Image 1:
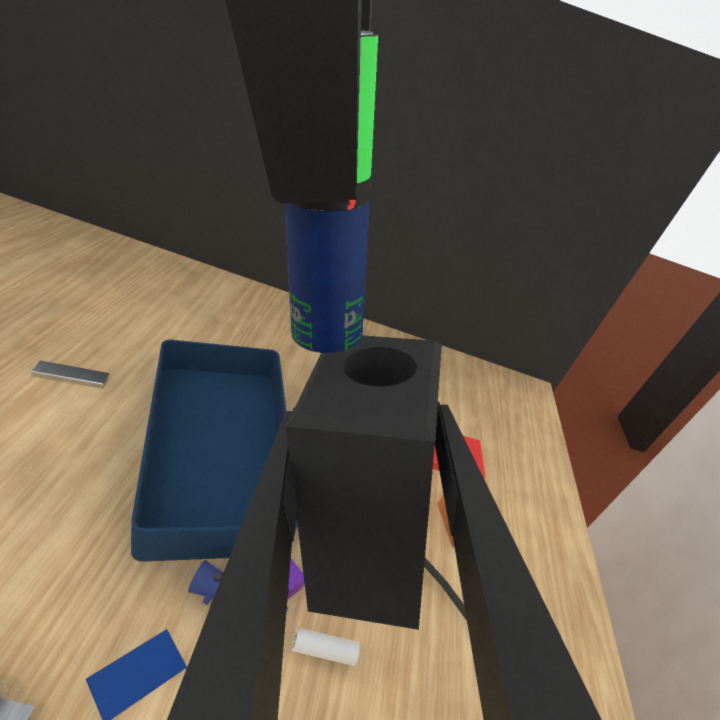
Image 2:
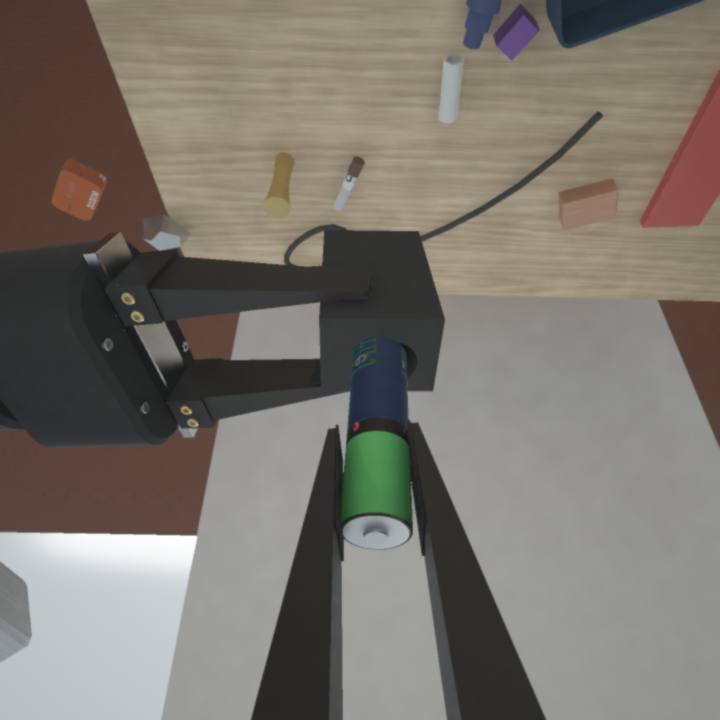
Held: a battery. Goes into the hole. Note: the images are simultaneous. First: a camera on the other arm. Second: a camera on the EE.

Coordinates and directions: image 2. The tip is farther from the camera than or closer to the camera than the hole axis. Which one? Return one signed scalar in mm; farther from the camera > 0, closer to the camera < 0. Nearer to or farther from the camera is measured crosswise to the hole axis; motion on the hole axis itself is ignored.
-14

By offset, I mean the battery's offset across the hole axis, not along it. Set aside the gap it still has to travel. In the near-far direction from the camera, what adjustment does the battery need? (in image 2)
Move it farther from the camera.

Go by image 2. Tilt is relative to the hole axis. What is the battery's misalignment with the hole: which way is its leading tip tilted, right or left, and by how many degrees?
Right, 4.8 degrees

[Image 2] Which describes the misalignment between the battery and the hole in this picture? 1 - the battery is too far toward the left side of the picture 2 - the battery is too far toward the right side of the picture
1

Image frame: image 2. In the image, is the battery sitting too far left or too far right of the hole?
Left

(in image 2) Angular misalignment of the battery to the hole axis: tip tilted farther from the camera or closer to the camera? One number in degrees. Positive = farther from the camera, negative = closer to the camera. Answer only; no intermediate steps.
-3.2

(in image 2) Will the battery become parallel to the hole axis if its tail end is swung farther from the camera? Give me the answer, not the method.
No
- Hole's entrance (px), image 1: [379, 365]
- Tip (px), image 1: [327, 333]
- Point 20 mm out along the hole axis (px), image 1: [380, 299]
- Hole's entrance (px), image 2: [390, 363]
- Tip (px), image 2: [379, 356]
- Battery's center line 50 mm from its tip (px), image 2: [377, 481]
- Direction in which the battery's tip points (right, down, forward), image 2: [0.04, -0.68, 0.73]
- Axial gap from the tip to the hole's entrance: 12 mm
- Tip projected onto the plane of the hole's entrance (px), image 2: [377, 335]
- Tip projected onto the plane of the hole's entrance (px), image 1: [329, 372]

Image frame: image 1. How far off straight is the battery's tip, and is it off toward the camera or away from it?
4.9°, away from the camera

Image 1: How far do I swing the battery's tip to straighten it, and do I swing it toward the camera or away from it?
4.9°, toward the camera
